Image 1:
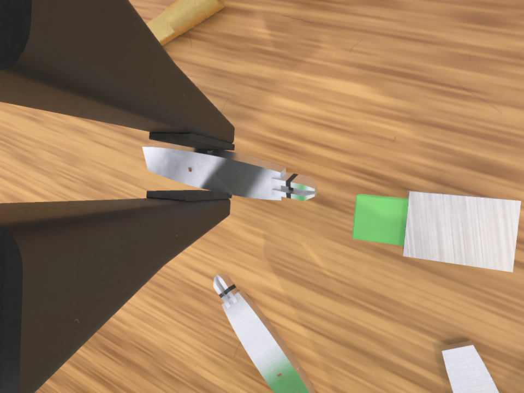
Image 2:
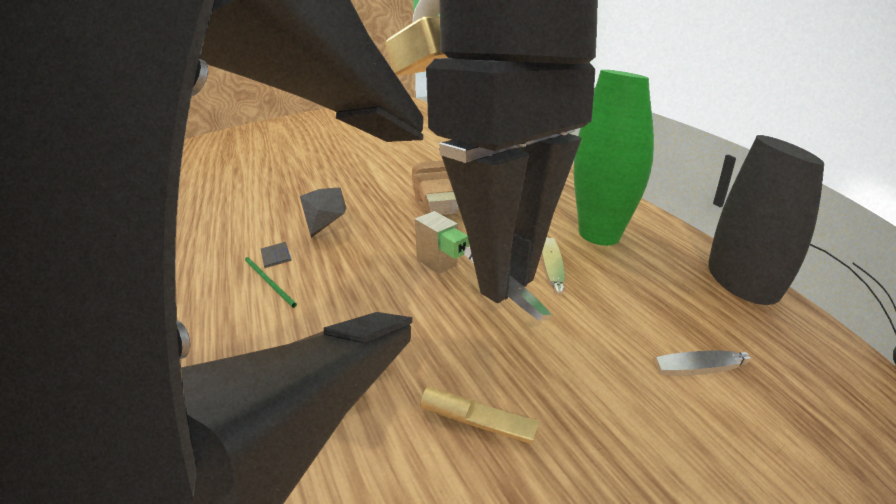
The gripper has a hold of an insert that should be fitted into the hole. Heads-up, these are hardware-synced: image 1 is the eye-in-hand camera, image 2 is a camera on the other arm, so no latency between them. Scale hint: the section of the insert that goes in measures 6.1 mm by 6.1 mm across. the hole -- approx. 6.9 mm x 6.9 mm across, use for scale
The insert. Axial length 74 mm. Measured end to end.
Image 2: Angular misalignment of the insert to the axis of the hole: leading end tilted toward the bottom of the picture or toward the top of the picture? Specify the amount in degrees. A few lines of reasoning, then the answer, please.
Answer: Leading end at (466, 248)
50 mm back along its center line: (517, 293)
If it were straight, that would be at (525, 282)
The difference has a component of 12.5 px toward the bottom of the picture
At about 1.72 px/mm, that's 12.5 / 1.72 = 7.3 mm
Its rear end leans asin(7.3 / 50) = 8° that way, so its leading end points toward the top of the picture
=> 8° up
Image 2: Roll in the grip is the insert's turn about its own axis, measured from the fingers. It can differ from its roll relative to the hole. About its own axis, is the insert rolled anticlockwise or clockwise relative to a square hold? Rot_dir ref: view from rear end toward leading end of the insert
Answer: clockwise
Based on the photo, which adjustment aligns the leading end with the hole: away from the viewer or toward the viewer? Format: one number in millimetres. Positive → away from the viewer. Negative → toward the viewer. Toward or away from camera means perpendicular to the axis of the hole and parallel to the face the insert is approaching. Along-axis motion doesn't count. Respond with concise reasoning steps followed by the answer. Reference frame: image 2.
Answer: Image 2: leading end at (466, 248), hole at (462, 247)
Image 1: leading end at (316, 190), hole at (356, 215)
Let g be the gap along the axis, d the offset away from image 2's camera, and s the offset downward in image 2
s ≈ -1.0 mm
In image 2 it looks 3.0 mm out along the axis: 0.78 g + 0.63 d = 3.0
In image 1 it looks 13.0 mm out along the axis: 0.99 g - 0.08 d - 0.07 s = 13.0
Solving: g = 12.2 mm, d = -10.4 mm
=> 10.4
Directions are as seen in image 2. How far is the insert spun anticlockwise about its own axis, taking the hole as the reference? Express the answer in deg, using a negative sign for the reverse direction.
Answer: -28
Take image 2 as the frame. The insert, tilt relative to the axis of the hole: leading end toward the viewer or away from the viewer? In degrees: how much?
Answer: 0°
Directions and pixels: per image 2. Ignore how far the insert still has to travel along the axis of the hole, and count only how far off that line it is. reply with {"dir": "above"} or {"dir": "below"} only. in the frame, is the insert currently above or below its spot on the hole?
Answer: {"dir": "above"}
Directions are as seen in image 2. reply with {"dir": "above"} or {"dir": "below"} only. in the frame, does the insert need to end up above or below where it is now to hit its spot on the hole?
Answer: {"dir": "below"}
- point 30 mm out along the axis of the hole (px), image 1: (270, 205)
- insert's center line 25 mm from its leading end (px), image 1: (249, 177)
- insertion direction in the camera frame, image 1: [0.93, 0.09, -0.36]
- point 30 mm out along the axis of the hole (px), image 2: (493, 265)
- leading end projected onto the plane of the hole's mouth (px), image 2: (454, 241)
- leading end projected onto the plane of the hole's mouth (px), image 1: (355, 194)
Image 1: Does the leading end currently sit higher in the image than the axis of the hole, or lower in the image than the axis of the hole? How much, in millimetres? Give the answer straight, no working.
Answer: 6.6 mm higher
